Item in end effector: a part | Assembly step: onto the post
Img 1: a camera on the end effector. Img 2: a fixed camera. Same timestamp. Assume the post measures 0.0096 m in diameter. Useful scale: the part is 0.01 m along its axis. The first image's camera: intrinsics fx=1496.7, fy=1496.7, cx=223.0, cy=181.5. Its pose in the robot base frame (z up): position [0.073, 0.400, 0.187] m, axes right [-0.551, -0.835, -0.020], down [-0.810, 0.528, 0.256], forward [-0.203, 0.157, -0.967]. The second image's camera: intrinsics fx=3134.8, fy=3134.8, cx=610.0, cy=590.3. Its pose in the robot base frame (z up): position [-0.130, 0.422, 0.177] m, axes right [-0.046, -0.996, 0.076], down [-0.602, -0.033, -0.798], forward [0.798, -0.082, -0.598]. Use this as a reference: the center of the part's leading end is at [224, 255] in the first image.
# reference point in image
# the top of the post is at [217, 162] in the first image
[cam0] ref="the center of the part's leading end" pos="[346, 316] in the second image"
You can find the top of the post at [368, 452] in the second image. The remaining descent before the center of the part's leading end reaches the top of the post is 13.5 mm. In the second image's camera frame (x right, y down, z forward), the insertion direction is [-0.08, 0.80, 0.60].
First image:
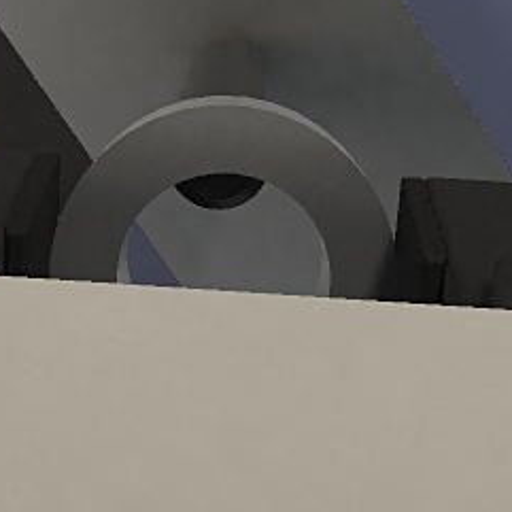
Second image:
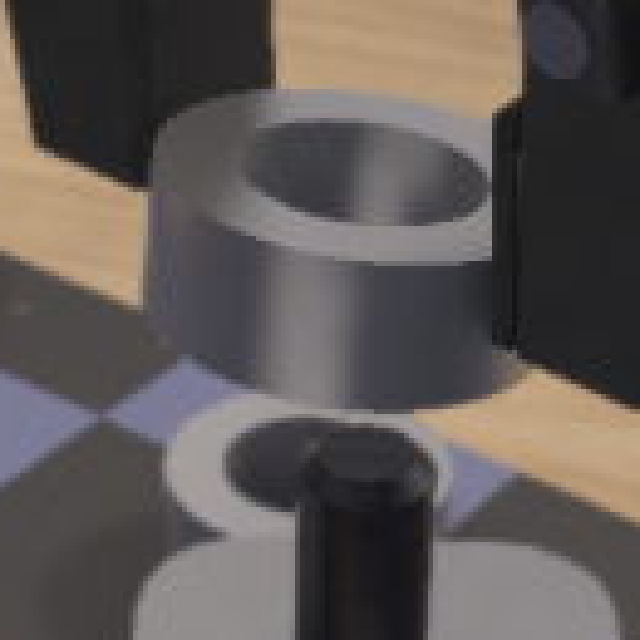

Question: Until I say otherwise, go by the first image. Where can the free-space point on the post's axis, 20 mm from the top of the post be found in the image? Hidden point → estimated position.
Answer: [212, 225]

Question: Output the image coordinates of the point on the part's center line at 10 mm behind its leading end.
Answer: [223, 278]

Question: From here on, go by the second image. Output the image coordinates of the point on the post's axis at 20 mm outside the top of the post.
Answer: [377, 197]

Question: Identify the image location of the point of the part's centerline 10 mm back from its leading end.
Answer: [363, 175]

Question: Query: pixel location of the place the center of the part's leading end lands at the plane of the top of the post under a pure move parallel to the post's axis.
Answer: [341, 487]

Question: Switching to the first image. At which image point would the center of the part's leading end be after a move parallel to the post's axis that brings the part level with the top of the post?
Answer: [227, 210]

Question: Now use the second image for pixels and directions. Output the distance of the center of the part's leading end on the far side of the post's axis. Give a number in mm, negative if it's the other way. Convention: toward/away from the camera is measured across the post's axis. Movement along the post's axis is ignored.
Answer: -4

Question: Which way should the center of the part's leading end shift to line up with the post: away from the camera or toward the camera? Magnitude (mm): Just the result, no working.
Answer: 4 mm away

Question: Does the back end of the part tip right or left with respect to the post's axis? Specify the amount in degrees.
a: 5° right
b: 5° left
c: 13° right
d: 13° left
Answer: a

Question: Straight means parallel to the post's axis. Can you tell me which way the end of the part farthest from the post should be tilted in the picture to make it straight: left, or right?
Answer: Left

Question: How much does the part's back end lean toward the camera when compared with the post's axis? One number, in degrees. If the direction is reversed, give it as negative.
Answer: -6

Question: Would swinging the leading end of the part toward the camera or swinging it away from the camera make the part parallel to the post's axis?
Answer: away
